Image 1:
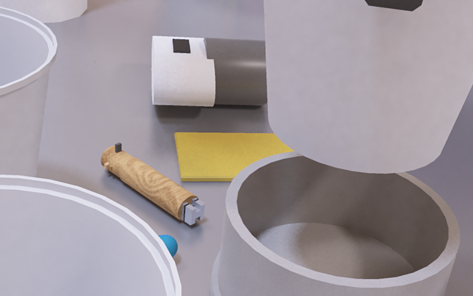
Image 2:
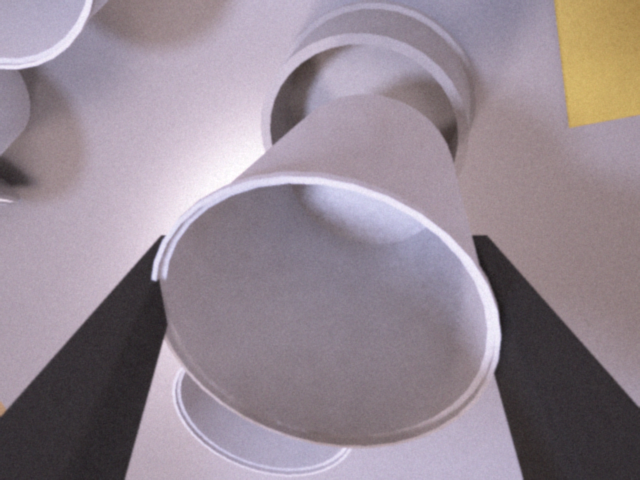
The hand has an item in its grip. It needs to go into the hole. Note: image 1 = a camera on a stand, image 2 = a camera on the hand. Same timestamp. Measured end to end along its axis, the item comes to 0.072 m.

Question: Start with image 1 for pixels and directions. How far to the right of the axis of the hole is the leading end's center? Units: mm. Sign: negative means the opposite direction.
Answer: -1.0
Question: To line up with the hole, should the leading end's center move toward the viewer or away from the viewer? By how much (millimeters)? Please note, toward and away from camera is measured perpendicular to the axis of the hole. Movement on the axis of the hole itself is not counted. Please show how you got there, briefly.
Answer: Image 1: leading end at (355, 126), hole at (341, 209)
Image 2: leading end at (367, 175), hole at (361, 138)
Let g be the gap along the axis, d the offset away from image 1's camera, and s the offset to the right in image 1
s ≈ -1.0 mm
In image 1 it looks 25.0 mm out along the axis: 0.84 g + 0.55 d = 25.0
In image 2 it looks 5.7 mm across the axis (right is positive): 0.98 d + 0.22 s = 5.7
Solving: g = 25.8 mm, d = 6.0 mm
Answer: 6.0 mm toward
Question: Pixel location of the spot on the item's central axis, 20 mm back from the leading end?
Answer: (367, 64)
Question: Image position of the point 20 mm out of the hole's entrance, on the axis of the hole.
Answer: (352, 154)
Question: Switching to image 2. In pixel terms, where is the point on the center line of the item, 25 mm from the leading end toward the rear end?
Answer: (354, 217)
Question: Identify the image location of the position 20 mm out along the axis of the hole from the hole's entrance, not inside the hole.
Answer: (351, 165)
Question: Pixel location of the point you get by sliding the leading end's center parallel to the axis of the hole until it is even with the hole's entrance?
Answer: (379, 139)
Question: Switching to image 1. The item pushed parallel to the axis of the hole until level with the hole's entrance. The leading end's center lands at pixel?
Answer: (340, 198)
